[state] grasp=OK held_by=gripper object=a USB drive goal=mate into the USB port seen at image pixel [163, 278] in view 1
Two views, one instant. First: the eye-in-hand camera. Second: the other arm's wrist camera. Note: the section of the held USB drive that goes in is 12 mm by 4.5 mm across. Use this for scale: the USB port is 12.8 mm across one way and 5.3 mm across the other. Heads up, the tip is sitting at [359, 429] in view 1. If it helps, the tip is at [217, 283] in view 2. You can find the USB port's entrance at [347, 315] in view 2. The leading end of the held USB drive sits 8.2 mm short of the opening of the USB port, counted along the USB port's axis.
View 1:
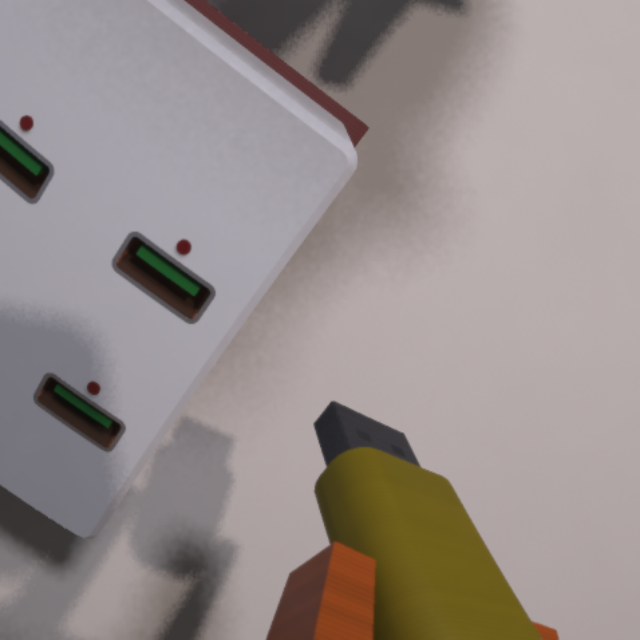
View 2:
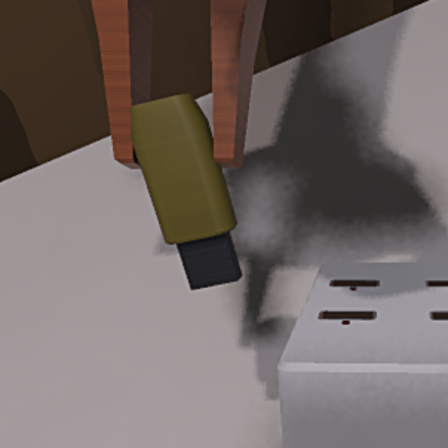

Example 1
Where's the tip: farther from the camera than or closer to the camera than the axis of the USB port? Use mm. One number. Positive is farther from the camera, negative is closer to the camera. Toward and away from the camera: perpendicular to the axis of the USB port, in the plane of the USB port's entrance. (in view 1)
11.8
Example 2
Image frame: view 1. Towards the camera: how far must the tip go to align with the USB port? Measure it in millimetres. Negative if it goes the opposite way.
11.8
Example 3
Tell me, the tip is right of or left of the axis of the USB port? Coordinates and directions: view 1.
Right
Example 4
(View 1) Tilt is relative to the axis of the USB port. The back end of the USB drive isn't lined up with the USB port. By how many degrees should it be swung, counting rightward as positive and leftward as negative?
-11°
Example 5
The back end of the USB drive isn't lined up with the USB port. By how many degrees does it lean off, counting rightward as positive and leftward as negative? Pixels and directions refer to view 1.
+11°
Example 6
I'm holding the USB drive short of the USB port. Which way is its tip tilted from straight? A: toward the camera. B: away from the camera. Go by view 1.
A
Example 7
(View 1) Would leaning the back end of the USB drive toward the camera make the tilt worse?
No
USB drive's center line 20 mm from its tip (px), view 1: [405, 537]
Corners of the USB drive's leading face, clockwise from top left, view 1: [332, 398], [405, 432], [385, 456], [312, 423]
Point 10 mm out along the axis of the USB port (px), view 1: [145, 303]
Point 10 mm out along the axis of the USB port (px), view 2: [346, 275]
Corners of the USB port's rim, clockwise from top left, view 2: [322, 311], [374, 311], [373, 319], [320, 319]
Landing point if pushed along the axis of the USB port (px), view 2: [220, 315]
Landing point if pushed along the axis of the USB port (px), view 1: [355, 400]
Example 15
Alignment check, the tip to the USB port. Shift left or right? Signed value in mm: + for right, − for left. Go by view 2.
30.7
